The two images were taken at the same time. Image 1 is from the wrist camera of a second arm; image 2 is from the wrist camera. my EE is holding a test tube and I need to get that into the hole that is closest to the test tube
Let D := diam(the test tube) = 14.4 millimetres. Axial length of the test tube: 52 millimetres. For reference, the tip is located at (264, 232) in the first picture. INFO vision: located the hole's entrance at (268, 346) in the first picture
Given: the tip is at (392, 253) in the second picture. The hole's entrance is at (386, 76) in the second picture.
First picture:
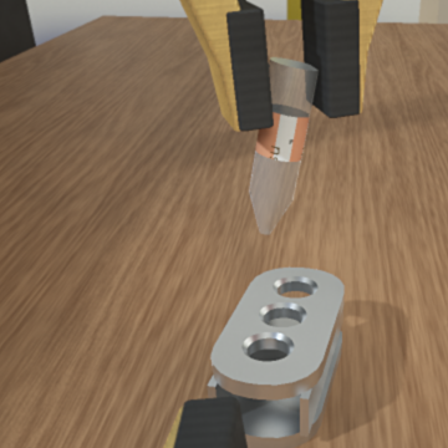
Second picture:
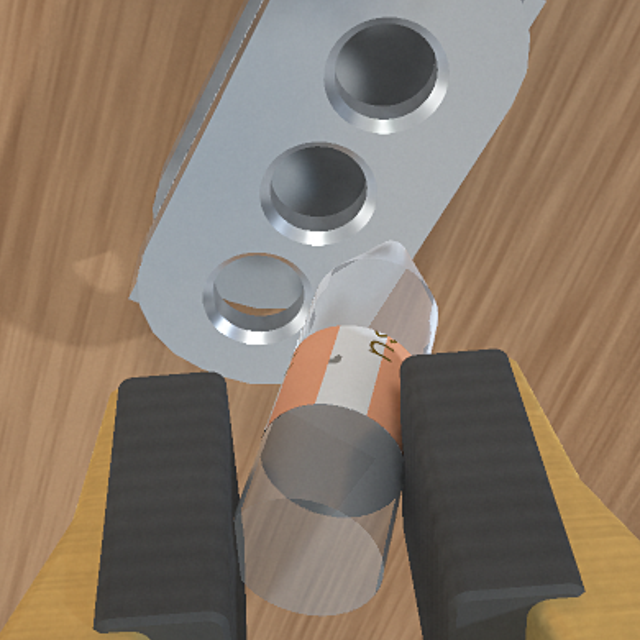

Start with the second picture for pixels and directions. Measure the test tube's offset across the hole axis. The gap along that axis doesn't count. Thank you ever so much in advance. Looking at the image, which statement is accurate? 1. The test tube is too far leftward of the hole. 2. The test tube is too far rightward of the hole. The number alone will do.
1

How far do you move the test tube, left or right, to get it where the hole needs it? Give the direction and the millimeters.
1.7 mm right

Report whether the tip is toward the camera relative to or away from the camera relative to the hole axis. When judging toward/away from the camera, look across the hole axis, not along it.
Away

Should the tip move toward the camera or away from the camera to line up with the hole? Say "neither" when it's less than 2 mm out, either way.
Toward

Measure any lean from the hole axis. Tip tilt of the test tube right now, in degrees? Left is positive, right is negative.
-11.5°

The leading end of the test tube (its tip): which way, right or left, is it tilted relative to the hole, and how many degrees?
Right, 11.5°
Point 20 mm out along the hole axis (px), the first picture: (266, 298)
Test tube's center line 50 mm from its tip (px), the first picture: (293, 72)
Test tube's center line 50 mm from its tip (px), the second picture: (309, 540)
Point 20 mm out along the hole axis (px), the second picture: (393, 137)
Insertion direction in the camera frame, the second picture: [0.03, -0.55, 0.83]
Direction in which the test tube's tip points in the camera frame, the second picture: [0.23, -0.54, 0.81]
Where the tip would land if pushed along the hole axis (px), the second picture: (377, 106)
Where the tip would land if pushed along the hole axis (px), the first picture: (268, 338)

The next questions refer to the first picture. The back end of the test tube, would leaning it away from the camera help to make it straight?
No

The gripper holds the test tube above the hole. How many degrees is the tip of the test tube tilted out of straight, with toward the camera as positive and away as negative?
+2.4°
